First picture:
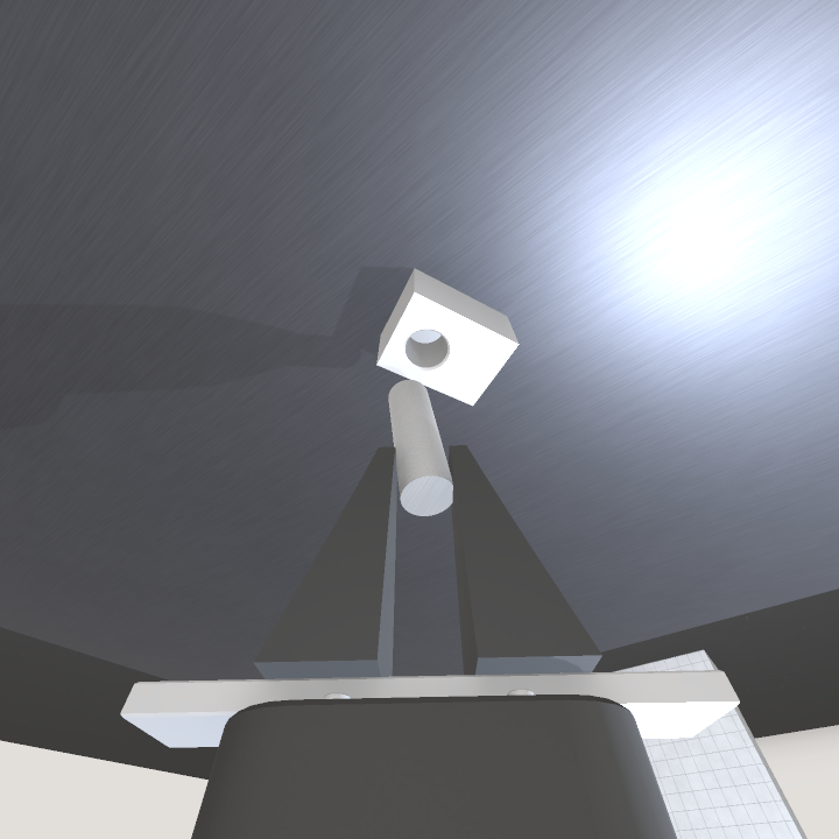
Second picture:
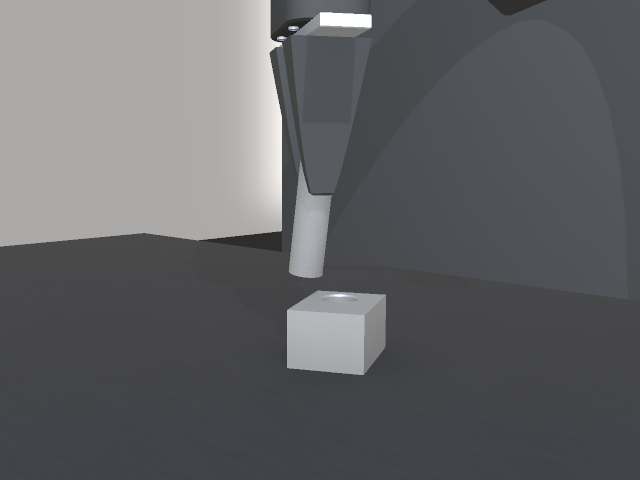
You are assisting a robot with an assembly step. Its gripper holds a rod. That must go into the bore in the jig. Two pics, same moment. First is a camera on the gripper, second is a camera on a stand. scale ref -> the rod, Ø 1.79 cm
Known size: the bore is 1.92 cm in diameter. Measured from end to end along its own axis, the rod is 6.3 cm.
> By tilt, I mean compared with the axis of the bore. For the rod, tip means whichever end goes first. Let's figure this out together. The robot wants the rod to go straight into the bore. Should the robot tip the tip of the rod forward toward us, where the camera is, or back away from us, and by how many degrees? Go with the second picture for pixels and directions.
Forward toward us, 5 degrees.
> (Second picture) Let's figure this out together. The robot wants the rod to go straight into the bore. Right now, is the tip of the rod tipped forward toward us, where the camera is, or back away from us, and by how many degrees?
Back away from us, 5 degrees.
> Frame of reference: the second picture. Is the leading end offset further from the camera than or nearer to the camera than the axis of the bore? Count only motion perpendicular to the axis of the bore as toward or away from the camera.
further
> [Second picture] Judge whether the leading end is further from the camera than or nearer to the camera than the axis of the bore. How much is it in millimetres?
4.9 mm further
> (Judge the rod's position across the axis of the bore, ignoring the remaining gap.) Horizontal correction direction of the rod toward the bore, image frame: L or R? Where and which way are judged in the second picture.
R
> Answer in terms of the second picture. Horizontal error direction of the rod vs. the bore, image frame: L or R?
L
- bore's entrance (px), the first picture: (426, 350)
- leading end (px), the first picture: (408, 397)
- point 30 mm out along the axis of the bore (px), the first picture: (428, 388)
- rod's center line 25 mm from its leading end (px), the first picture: (414, 429)
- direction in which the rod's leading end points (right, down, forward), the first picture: [-0.12, -0.56, 0.82]
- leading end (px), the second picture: (305, 273)
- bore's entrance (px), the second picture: (339, 298)
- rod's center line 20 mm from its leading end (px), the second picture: (309, 236)
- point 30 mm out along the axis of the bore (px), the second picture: (340, 241)
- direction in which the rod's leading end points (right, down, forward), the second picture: [-0.11, 0.97, 0.22]
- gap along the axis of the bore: 12.5 mm
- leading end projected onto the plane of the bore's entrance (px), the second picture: (305, 296)
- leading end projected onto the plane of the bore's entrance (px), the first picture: (408, 381)
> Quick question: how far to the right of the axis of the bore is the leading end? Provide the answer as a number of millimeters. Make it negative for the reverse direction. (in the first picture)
-8.5
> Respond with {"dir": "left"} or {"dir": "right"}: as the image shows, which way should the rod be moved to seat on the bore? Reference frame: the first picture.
{"dir": "right"}
